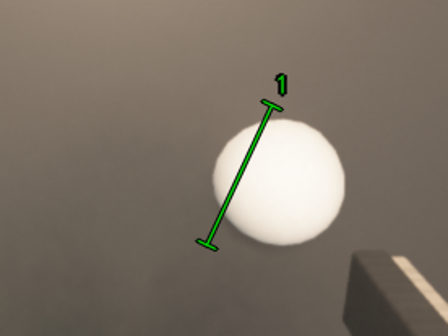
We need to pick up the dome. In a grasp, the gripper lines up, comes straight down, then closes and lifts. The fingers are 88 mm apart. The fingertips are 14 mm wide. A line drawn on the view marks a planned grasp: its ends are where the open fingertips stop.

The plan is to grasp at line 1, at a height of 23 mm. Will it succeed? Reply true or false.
false
